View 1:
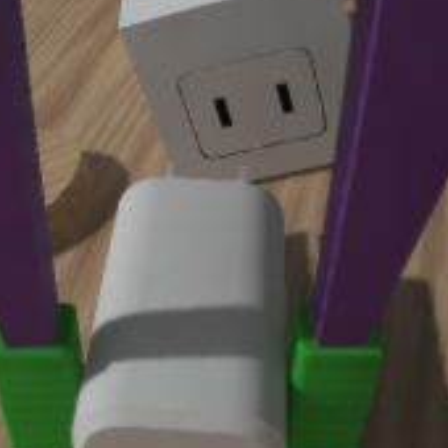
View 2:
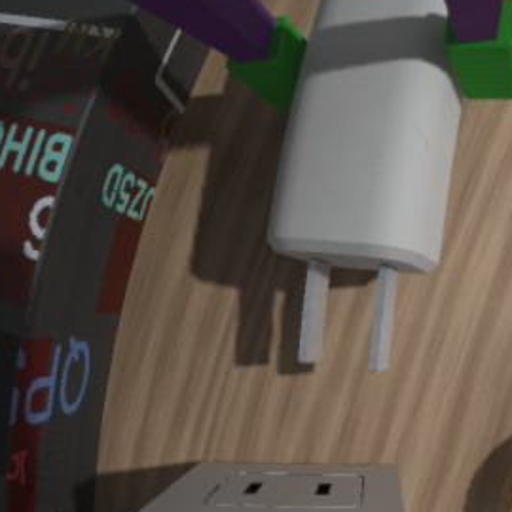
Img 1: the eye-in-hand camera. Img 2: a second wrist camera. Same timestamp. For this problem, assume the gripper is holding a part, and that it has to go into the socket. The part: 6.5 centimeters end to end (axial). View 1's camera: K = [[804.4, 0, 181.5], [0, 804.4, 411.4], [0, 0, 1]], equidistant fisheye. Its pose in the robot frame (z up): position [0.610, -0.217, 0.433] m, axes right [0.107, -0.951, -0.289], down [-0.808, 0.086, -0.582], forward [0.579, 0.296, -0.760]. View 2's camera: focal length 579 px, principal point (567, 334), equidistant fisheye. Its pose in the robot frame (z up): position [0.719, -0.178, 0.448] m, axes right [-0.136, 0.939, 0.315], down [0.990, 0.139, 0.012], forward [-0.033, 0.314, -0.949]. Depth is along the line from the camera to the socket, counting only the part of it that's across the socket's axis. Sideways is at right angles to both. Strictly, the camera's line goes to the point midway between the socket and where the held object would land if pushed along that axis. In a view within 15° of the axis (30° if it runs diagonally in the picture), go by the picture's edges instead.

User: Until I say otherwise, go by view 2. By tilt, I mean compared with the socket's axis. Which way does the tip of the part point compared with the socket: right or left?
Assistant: Left
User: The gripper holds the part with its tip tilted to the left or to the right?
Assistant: The tip is tilted to the left.
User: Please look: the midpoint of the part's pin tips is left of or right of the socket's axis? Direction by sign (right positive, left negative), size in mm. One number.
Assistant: 10.3
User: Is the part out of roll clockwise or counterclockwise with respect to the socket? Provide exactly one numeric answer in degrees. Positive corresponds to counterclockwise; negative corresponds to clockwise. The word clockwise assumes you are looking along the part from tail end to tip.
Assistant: -17
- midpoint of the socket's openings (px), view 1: (254, 105)
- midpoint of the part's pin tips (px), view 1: (206, 176)
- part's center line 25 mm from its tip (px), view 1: (197, 269)
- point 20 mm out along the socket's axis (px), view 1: (262, 161)
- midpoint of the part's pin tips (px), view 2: (343, 366)
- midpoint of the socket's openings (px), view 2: (288, 488)
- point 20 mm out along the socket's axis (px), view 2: (283, 373)
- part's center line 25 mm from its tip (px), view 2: (360, 219)
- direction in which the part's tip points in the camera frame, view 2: [-0.11, 0.99, 0.00]
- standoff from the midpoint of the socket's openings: 21.2 mm
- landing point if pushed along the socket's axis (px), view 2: (346, 489)
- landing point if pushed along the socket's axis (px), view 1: (203, 116)
